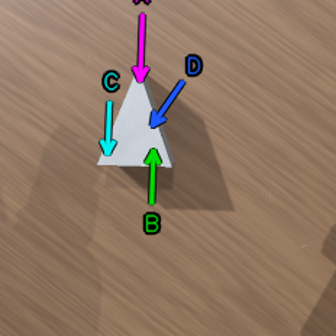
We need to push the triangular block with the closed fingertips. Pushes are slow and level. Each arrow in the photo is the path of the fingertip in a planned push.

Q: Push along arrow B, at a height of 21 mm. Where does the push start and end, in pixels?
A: From (151, 202) to (153, 151)

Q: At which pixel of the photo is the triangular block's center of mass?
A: (139, 131)

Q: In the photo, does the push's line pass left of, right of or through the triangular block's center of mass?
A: Right of it

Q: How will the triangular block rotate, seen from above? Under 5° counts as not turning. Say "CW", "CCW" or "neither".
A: CCW
